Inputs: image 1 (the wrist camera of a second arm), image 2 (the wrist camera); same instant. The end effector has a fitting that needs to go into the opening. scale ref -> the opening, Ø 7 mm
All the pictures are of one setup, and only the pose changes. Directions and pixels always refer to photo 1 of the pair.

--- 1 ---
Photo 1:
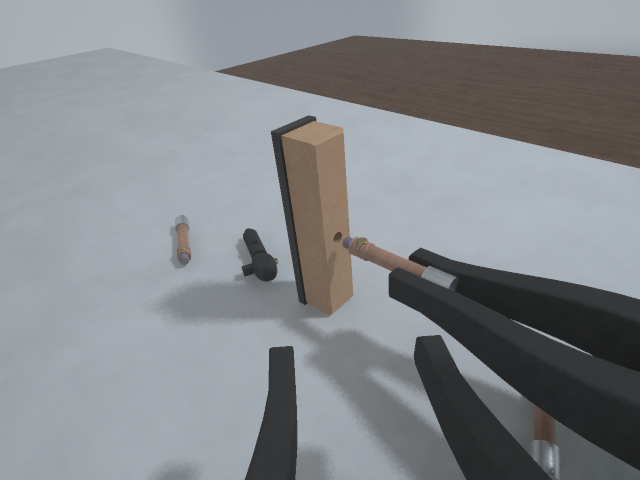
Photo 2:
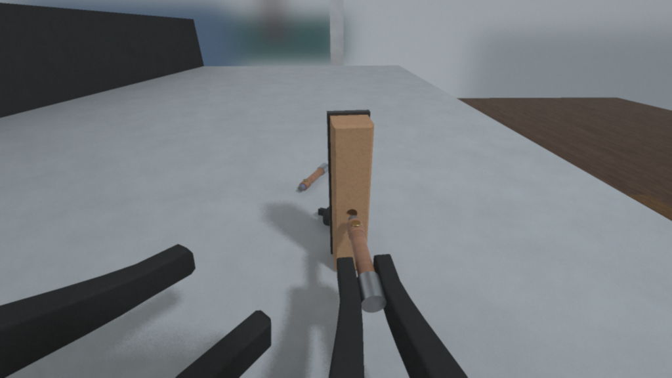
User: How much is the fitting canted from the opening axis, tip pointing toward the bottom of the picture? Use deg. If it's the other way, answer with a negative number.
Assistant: 0

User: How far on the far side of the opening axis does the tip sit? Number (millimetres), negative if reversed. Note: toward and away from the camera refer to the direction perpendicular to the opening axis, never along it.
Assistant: 0

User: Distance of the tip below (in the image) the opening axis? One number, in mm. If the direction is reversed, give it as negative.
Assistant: 0

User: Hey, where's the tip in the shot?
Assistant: (346, 241)

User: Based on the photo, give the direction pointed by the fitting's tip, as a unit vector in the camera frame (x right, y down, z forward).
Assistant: [-0.73, -0.34, 0.60]

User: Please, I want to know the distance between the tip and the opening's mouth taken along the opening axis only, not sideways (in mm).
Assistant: 6

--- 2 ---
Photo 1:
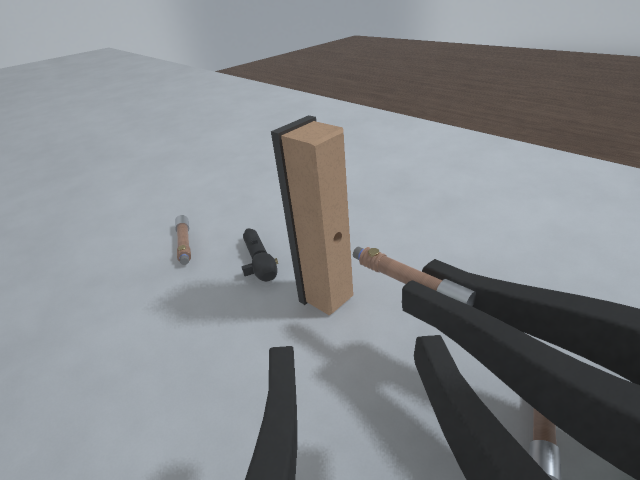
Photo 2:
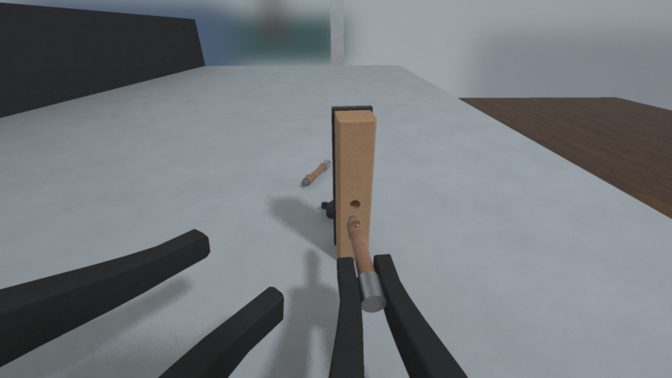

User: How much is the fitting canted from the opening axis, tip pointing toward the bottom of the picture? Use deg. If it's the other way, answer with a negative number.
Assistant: 0

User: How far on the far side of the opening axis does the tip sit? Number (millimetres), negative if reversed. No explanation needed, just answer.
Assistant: -2

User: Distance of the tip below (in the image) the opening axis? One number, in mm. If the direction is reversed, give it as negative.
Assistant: 3

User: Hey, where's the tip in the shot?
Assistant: (356, 252)

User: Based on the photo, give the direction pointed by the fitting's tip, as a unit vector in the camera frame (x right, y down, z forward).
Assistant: [-0.73, -0.34, 0.60]

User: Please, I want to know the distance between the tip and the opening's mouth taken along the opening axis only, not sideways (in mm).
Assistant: 15

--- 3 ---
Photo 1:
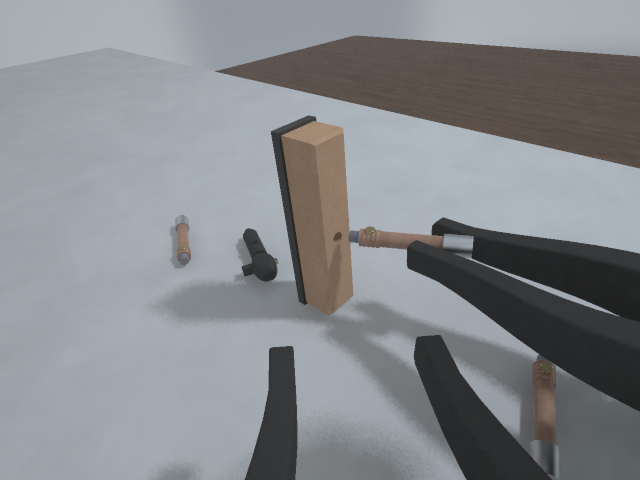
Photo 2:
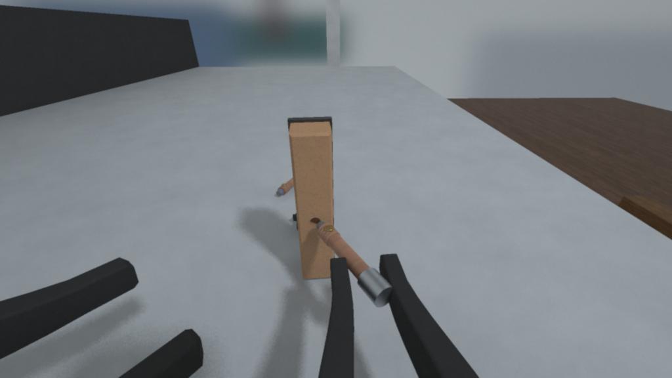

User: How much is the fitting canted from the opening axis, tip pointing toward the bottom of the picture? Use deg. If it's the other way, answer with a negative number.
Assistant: 18

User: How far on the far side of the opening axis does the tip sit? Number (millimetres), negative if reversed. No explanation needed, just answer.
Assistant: 1

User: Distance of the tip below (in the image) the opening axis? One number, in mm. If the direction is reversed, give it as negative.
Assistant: -3

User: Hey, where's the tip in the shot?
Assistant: (350, 236)

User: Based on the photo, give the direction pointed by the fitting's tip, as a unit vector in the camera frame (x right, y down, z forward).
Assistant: [-0.94, -0.09, 0.32]

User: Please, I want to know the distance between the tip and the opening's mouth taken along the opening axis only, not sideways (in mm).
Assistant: 6
